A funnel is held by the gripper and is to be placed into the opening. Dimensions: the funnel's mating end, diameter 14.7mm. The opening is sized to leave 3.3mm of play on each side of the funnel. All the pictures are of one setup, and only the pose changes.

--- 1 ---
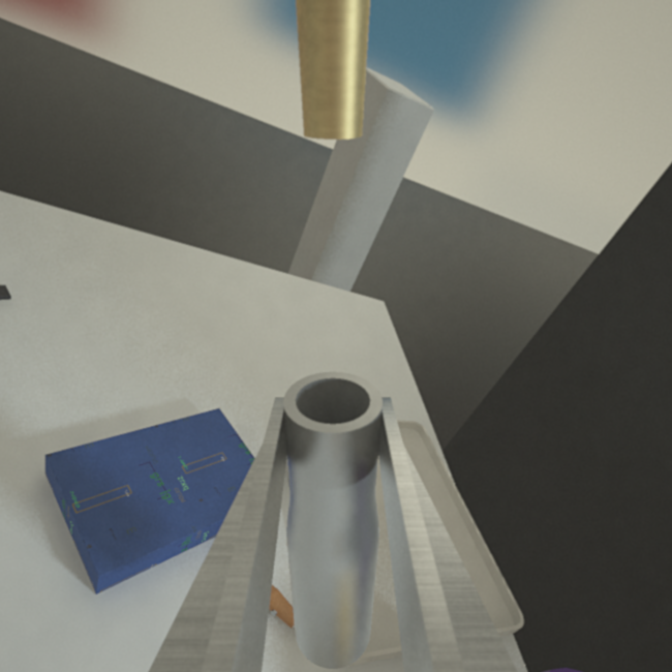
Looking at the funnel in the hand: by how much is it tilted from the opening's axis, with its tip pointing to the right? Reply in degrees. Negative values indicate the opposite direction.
0
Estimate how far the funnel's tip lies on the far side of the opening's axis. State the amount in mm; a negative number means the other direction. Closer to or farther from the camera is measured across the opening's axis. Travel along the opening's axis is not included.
0.0
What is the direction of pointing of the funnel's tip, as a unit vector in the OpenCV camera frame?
[0.00, 0.83, 0.56]

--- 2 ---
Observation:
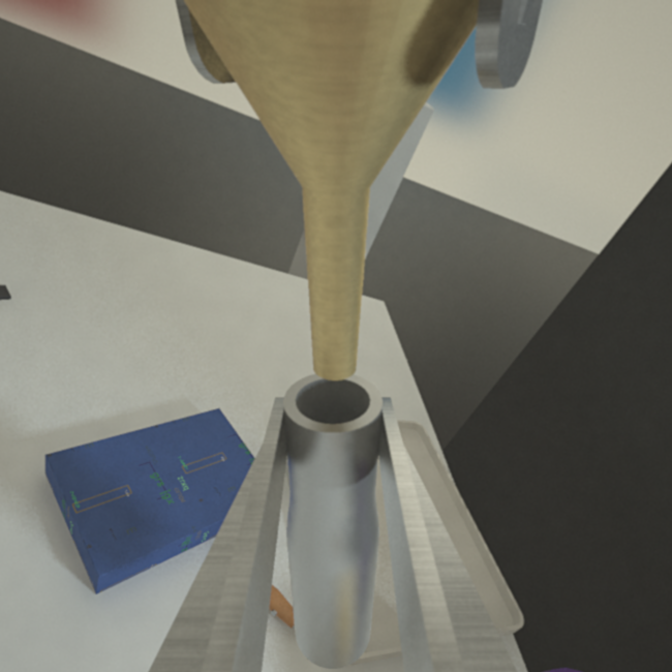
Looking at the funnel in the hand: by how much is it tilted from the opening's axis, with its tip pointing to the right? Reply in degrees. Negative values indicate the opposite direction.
0
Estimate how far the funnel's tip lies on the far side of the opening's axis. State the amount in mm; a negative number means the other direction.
0.8
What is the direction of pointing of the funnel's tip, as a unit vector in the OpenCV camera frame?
[0.00, 0.83, 0.56]

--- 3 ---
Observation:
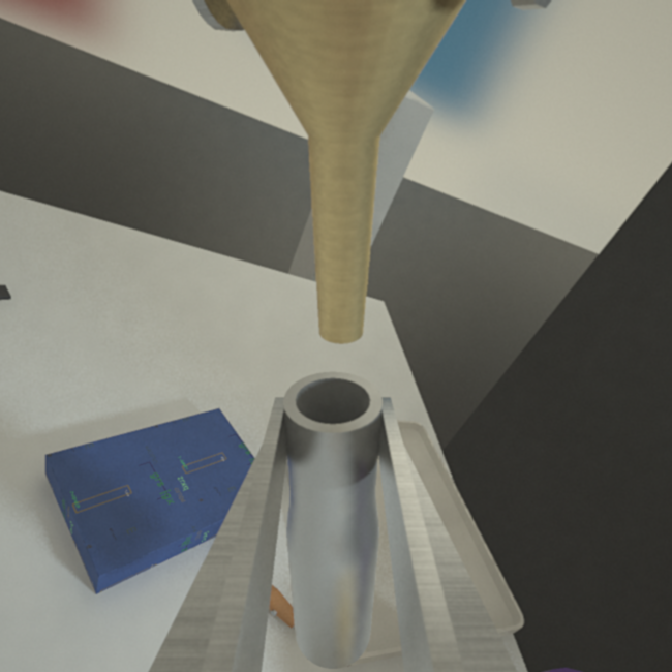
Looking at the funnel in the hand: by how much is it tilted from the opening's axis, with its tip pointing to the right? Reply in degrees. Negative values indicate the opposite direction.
0
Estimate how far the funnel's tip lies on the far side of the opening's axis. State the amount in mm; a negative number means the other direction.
3.5
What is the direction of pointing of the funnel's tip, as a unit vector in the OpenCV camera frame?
[0.00, 0.80, 0.60]

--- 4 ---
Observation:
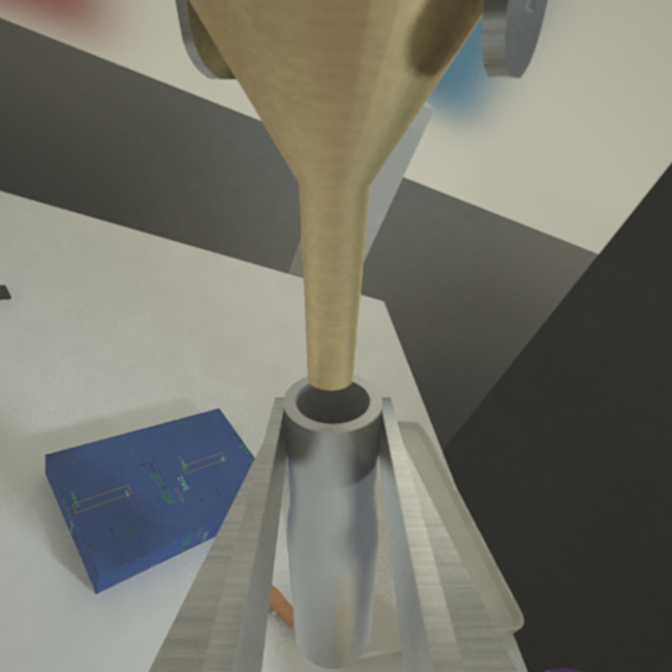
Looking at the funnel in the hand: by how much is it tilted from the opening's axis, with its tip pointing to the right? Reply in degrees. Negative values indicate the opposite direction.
-1
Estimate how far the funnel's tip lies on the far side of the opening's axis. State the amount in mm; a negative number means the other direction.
-5.7
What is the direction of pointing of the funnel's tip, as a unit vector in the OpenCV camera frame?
[-0.02, 0.86, 0.51]

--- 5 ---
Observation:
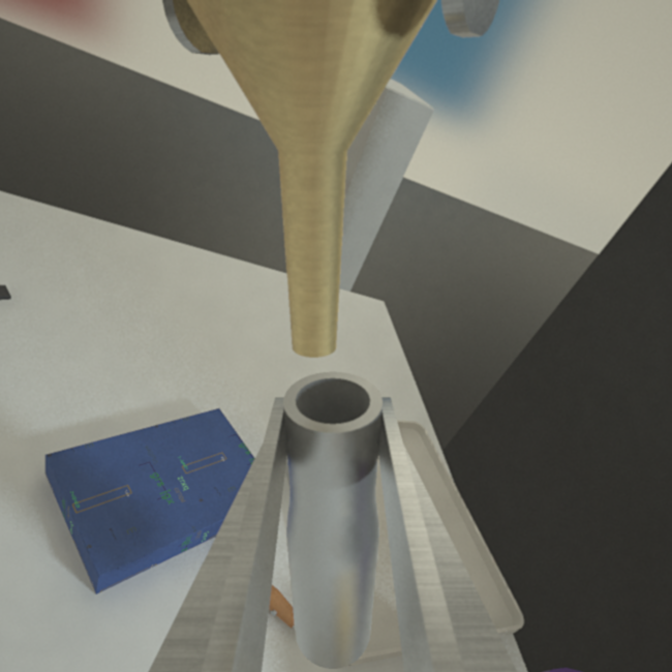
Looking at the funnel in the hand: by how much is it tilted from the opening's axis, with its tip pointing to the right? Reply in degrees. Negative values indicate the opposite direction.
-1
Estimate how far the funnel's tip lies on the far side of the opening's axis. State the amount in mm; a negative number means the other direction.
1.2
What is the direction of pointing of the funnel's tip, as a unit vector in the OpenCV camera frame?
[-0.01, 0.87, 0.50]

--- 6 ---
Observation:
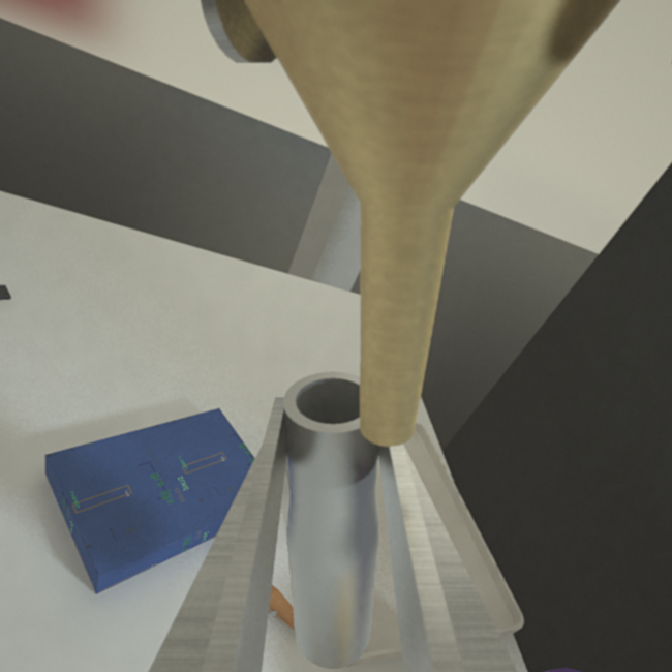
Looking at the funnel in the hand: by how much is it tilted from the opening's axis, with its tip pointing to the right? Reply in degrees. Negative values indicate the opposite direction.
0
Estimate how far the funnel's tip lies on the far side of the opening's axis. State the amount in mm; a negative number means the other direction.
-26.8
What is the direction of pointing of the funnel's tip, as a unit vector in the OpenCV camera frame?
[0.00, 0.83, 0.56]

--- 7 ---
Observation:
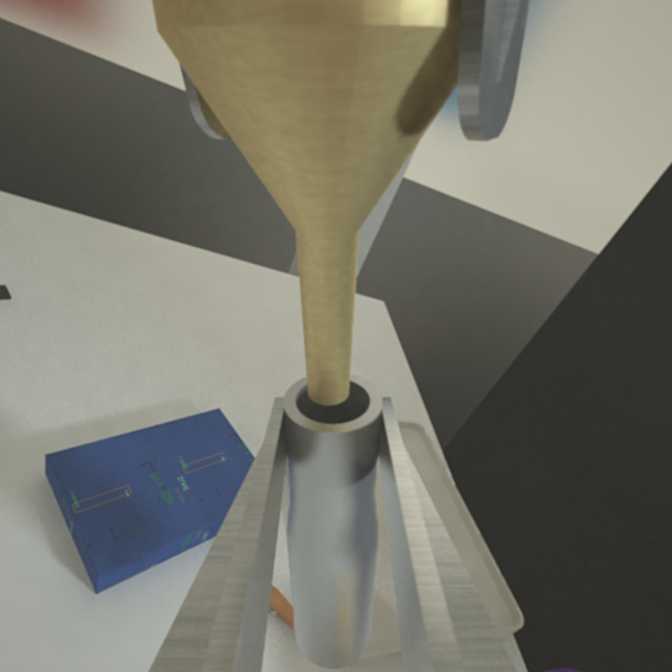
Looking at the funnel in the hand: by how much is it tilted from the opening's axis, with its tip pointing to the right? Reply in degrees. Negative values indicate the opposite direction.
0
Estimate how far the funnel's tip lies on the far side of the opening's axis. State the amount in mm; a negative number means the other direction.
2.2
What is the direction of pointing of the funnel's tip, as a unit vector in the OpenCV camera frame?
[0.00, 0.82, 0.57]

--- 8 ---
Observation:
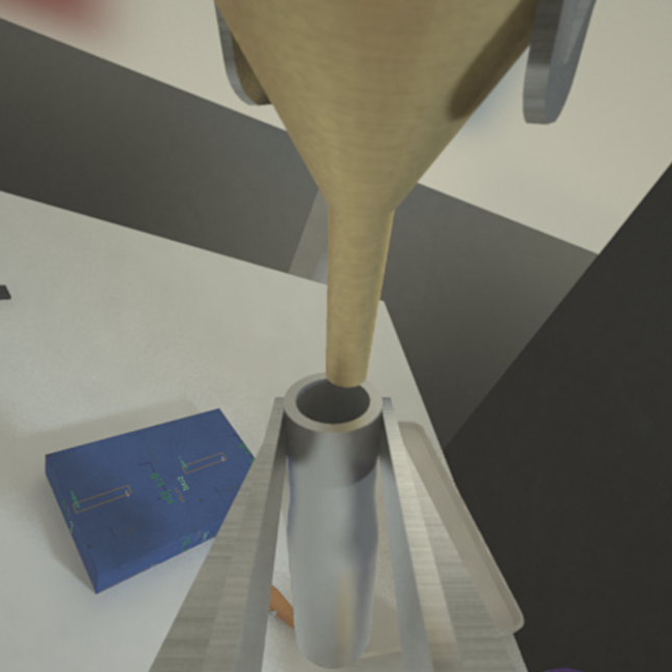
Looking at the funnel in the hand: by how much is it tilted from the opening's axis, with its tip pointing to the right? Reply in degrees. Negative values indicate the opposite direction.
-3
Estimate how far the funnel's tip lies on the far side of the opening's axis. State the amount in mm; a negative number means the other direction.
4.2
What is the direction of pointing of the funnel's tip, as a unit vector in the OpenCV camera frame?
[-0.05, 0.80, 0.60]
